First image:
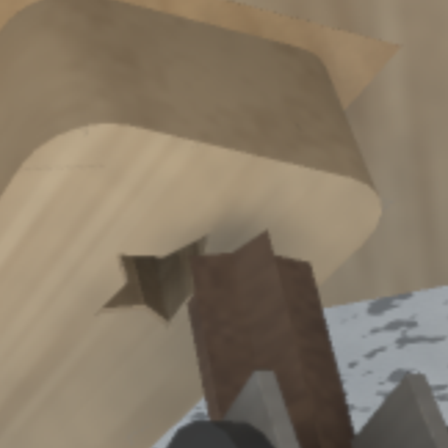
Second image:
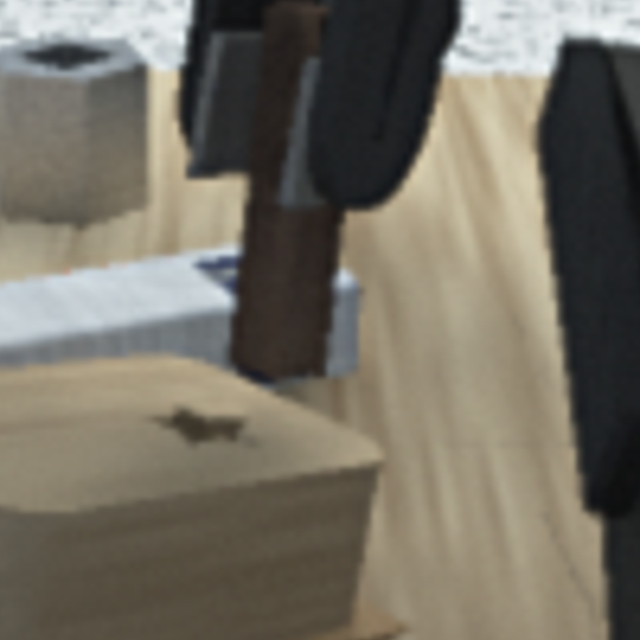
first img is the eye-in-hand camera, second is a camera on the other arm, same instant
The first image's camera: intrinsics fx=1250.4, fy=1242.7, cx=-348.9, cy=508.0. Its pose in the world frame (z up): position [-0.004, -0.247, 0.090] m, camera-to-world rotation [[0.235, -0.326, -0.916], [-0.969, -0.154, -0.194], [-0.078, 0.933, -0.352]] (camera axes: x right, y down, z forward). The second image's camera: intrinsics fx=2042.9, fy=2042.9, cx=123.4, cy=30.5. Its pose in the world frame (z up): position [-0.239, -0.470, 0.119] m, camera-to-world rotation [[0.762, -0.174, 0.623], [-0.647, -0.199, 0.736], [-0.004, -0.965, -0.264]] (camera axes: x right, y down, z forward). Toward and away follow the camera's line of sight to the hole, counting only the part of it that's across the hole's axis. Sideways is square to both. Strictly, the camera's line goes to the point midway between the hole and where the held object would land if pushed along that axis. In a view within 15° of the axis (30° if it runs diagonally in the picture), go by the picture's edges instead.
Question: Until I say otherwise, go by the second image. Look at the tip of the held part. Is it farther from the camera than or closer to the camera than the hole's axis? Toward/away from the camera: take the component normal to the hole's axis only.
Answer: farther
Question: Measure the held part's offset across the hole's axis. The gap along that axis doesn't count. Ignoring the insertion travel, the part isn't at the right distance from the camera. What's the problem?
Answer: It's too far from the camera.
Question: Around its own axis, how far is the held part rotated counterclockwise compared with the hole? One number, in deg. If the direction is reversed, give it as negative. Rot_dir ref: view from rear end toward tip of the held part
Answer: 14
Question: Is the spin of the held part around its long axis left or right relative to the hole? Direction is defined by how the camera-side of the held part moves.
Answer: right
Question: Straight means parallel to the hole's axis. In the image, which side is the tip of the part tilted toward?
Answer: Right
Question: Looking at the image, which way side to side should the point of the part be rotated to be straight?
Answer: Left
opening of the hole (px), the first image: (166, 283)
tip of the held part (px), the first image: (241, 272)
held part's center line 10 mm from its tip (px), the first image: (260, 356)
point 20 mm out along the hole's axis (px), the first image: (208, 441)
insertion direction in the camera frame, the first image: [0.03, -0.84, 0.54]
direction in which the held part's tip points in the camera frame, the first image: [0.07, -0.86, 0.51]
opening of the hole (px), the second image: (203, 425)
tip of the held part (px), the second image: (274, 366)
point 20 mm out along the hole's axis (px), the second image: (233, 248)
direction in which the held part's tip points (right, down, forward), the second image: [-0.10, 0.99, 0.13]
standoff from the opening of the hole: 6.2 mm
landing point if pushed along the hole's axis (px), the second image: (265, 420)
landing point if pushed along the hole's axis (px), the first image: (227, 225)
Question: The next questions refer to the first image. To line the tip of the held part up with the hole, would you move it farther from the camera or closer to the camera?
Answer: farther
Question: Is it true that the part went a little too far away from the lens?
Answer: No
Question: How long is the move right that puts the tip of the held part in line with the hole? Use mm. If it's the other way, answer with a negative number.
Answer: -6.7
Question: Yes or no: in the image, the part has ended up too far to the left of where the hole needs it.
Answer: No
